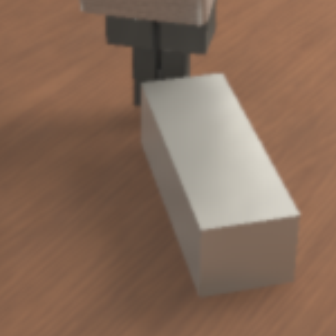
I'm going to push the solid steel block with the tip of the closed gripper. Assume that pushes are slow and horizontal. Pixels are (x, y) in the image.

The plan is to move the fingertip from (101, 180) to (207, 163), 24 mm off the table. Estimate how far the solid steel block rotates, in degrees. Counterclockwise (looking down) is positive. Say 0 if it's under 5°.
0
